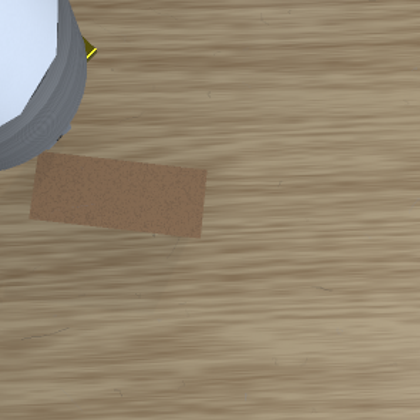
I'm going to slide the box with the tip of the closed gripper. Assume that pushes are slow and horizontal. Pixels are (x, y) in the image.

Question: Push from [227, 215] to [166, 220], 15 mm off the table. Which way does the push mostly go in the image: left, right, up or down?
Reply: left

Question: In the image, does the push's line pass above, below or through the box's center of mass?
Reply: Below it

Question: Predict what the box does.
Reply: It slides, and turns clockwise by about 20° (seen from above).
